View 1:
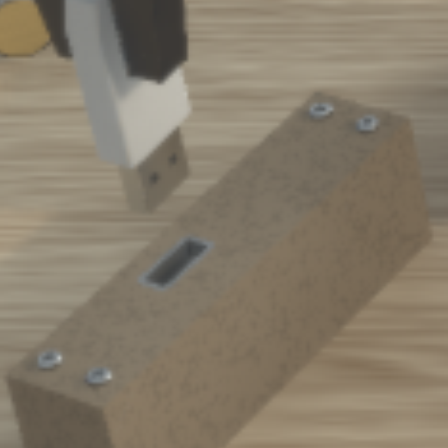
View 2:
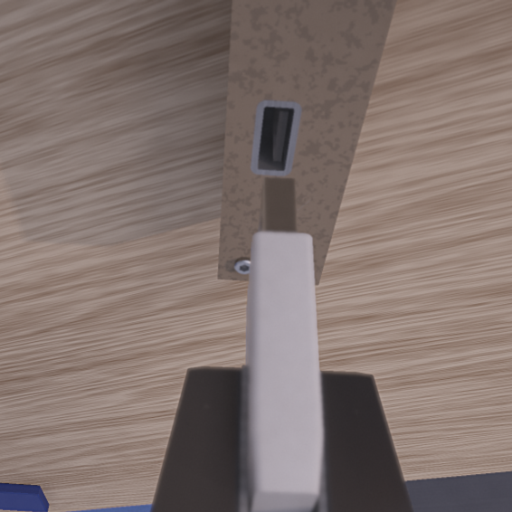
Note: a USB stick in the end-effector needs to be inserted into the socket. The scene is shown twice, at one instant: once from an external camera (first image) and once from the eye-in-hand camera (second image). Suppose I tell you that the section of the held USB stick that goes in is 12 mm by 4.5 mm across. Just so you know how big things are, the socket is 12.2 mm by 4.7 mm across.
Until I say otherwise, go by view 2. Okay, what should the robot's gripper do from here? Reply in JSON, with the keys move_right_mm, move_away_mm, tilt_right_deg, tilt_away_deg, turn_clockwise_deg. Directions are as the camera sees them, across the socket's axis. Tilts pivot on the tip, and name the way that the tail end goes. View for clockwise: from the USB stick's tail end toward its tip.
{"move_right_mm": 0.0, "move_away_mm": 0.0, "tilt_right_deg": 0, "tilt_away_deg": -2, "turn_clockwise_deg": 1}
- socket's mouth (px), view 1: (176, 263)
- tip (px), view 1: (159, 192)
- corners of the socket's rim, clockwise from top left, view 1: (143, 280), (187, 239), (208, 246), (164, 287)
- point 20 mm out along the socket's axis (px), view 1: (154, 168)
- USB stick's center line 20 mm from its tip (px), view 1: (136, 98)
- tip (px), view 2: (275, 207)
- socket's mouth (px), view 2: (274, 140)
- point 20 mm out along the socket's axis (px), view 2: (275, 232)
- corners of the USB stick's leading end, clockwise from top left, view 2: (263, 176), (295, 177), (286, 235), (257, 234)
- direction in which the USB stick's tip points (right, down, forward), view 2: [0.03, -0.85, 0.52]
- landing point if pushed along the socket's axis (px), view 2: (275, 140)
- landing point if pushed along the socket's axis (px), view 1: (176, 263)
